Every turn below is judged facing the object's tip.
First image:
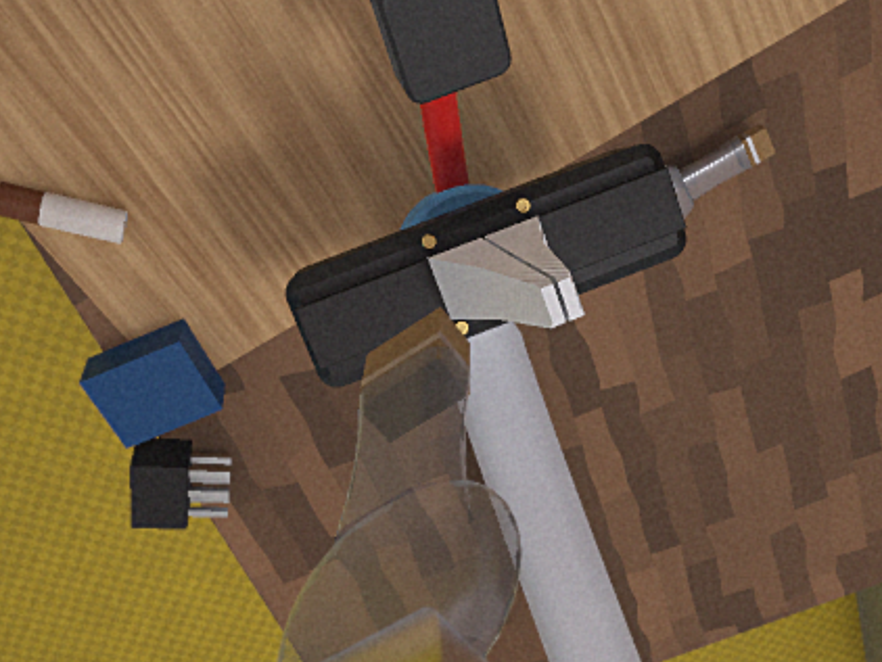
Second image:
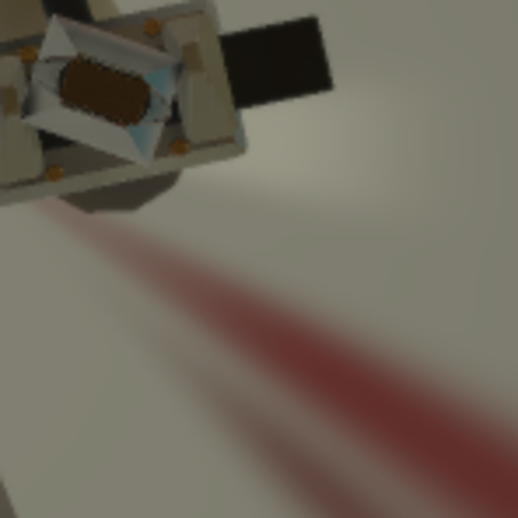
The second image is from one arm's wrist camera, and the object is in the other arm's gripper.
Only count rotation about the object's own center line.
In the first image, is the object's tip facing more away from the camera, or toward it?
Away

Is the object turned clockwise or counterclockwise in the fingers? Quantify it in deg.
Clockwise, 31.5°

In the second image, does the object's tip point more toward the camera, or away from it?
Toward

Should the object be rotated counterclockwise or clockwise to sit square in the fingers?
Counterclockwise
